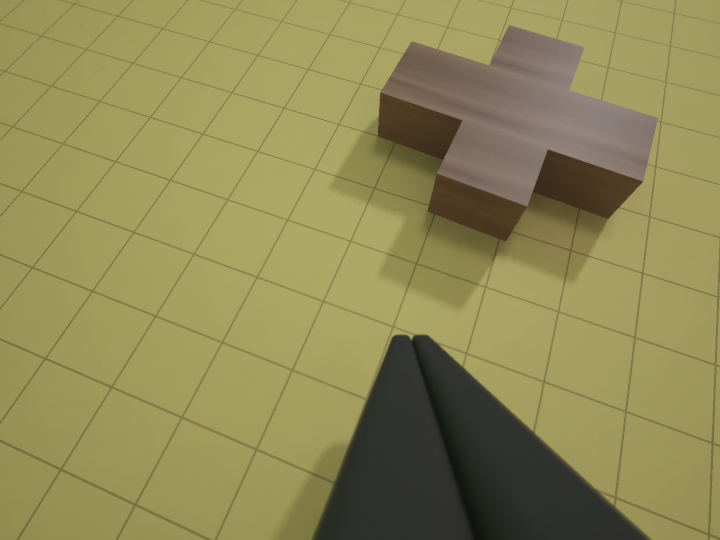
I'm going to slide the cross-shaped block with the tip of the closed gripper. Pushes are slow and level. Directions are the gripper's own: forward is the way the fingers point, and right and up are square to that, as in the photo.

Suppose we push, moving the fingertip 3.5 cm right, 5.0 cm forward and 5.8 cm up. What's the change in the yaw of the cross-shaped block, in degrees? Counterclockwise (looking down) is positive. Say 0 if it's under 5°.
0

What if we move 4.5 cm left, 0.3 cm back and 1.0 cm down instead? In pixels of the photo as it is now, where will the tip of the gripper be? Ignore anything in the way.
[219, 412]
